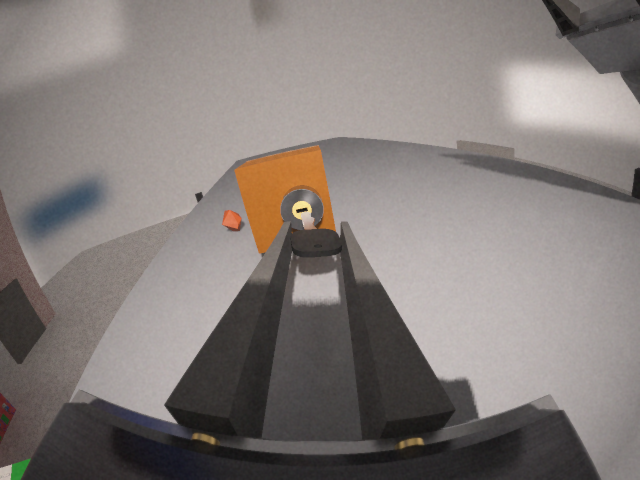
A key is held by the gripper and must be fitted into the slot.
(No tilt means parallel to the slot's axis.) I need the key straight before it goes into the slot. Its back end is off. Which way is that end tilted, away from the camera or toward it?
Away from the camera.

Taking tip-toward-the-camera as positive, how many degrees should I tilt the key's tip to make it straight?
-1.7 degrees

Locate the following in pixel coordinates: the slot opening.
(301, 210)

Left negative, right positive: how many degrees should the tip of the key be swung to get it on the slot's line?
7.0°

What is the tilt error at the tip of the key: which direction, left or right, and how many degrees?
Left, 7.0°

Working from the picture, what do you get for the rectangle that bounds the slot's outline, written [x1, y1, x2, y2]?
[295, 207, 308, 213]

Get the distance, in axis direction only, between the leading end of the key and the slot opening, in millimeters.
9

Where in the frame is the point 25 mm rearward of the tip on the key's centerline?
(311, 228)

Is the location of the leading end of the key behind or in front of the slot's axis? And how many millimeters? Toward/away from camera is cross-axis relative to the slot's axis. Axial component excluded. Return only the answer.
1 mm in front

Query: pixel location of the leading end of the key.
(306, 213)

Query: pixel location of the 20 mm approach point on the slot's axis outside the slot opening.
(301, 219)

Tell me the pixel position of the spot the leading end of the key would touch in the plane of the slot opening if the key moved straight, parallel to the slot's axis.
(306, 209)

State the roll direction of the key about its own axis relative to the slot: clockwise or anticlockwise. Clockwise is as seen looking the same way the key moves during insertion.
Clockwise

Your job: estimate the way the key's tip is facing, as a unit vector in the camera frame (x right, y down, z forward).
[-0.17, -0.44, 0.88]
